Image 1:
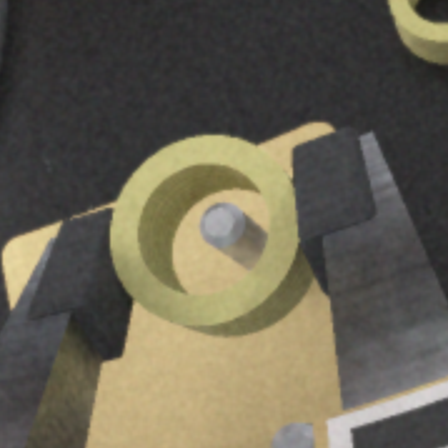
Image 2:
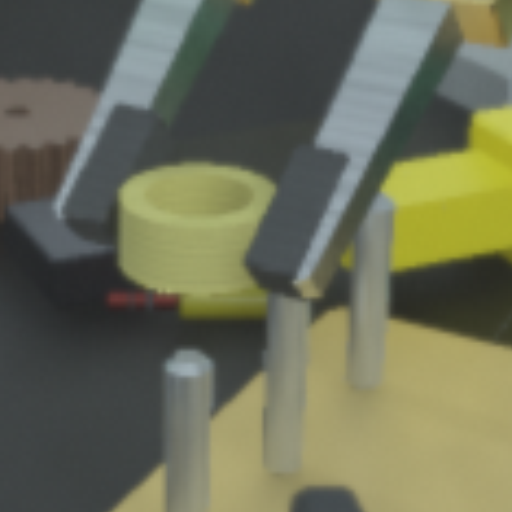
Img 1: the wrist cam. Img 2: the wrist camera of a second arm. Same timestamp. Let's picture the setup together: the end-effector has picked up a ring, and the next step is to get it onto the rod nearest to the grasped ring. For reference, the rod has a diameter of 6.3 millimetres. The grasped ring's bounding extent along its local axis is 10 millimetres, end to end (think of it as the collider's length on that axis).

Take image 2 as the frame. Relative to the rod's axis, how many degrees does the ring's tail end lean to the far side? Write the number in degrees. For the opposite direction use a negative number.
0
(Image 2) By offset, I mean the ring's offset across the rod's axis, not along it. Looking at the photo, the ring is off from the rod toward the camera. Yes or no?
No
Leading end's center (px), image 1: (231, 248)
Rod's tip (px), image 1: (219, 222)
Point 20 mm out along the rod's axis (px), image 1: (160, 176)
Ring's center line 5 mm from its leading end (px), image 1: (217, 238)
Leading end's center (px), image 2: (197, 261)
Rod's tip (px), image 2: (188, 357)
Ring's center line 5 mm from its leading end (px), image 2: (198, 228)
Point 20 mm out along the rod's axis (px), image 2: (190, 221)
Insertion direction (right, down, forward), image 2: [0.05, 0.89, 0.44]
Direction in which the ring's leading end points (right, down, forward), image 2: [0.05, 0.89, 0.44]
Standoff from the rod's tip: 10.4 mm
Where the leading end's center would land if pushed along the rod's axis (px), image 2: (196, 329)
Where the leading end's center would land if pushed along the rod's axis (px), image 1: (257, 266)
